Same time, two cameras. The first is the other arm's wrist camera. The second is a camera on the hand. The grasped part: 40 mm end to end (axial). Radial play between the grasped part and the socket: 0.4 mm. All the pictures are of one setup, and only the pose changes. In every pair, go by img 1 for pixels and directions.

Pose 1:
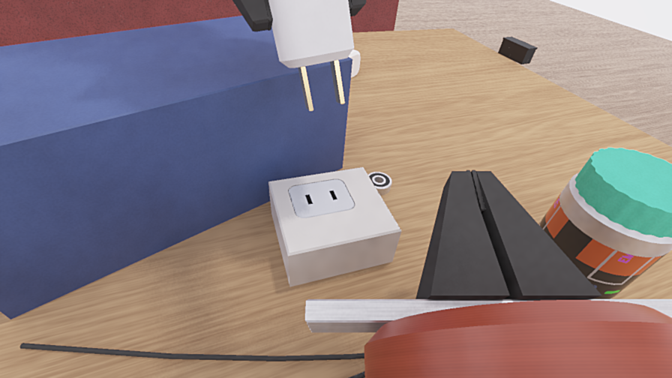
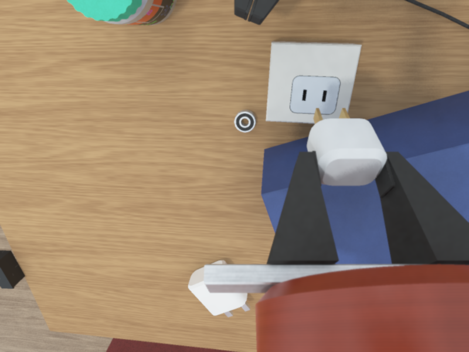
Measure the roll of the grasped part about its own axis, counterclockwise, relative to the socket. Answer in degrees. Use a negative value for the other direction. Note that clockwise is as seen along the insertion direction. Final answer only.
0
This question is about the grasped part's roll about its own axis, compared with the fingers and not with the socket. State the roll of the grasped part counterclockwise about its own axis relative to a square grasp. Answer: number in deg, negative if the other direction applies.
0
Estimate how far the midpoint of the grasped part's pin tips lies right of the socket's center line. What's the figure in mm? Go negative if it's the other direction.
0.1
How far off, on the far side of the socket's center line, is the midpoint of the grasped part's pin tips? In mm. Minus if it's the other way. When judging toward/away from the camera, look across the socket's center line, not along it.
-1.7
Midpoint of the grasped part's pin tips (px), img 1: x=325, y=106

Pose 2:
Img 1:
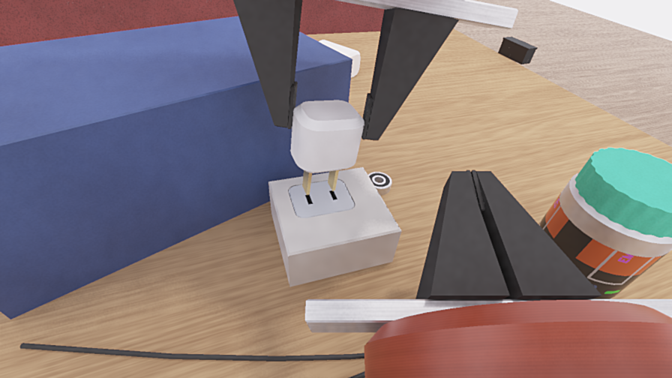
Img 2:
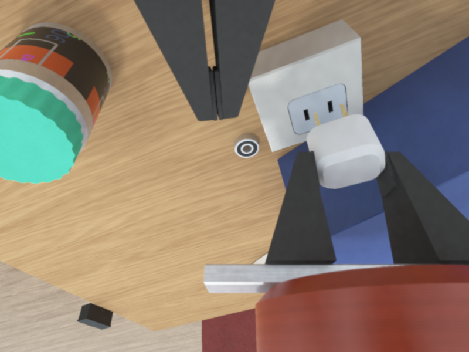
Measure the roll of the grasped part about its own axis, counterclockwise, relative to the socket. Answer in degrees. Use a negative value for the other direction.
4
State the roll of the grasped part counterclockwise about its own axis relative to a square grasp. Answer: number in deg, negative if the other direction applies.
24
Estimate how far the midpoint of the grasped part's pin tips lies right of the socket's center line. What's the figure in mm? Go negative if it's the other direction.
-1.4
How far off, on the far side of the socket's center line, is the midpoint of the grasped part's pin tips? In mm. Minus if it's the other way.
-5.3
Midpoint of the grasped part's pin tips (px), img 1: x=318, y=188

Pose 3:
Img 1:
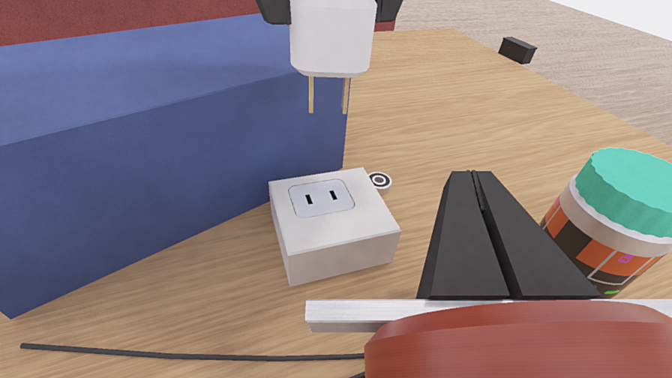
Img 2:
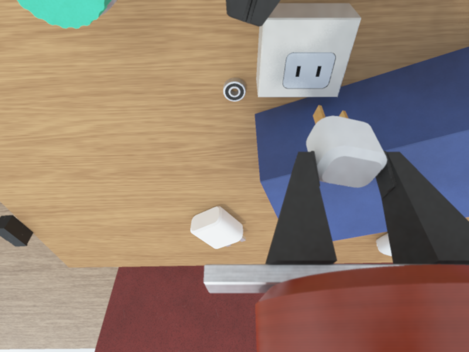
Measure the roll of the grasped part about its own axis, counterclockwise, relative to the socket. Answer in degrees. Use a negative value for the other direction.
-14
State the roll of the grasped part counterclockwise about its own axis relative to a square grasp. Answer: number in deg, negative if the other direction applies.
-14
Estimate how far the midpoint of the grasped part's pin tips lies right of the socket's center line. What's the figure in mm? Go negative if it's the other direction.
1.1
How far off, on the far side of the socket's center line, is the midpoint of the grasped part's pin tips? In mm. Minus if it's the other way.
-4.6
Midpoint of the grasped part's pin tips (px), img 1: x=327, y=109
